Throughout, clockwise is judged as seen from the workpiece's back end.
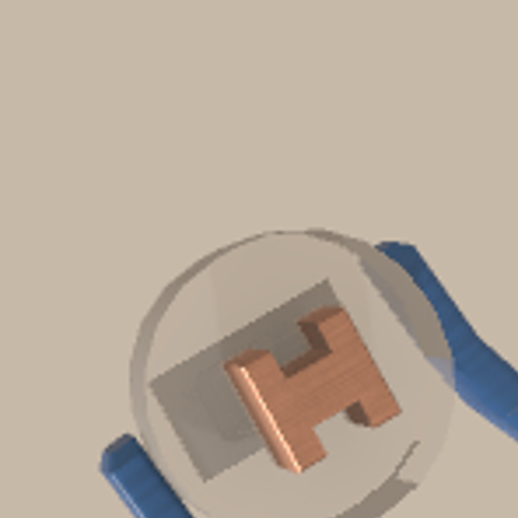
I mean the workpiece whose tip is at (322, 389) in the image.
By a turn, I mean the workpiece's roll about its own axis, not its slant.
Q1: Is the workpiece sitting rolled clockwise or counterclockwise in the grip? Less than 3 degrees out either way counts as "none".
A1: Counterclockwise
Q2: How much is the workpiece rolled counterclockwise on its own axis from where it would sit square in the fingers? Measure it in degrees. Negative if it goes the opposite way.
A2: 7
